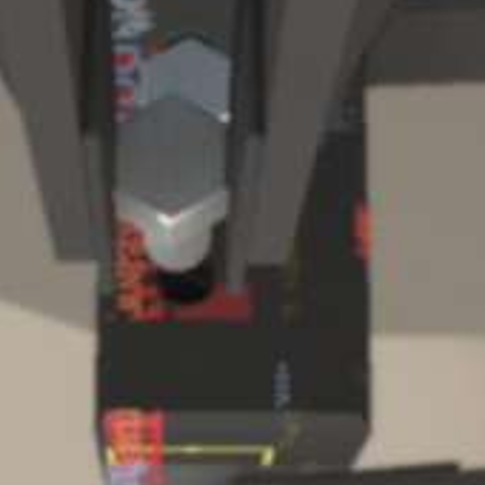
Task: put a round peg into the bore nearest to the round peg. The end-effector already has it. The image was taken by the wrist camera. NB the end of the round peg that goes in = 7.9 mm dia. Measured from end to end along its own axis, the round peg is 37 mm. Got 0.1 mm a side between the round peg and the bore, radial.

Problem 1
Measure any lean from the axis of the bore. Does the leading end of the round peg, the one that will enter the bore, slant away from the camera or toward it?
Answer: away
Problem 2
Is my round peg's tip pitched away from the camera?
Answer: Yes.
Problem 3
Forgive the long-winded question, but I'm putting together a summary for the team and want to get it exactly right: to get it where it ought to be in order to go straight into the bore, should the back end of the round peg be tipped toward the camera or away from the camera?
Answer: Away
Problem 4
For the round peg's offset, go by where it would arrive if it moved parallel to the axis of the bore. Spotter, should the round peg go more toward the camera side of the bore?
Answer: Yes
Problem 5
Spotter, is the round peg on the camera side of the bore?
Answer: No
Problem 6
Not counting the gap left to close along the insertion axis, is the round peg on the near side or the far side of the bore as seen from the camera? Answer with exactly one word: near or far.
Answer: far
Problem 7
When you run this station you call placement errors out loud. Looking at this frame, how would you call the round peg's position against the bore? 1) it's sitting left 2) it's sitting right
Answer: 1
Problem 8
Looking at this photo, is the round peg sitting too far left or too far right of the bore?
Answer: It's sitting too far left.
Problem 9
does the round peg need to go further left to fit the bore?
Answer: no
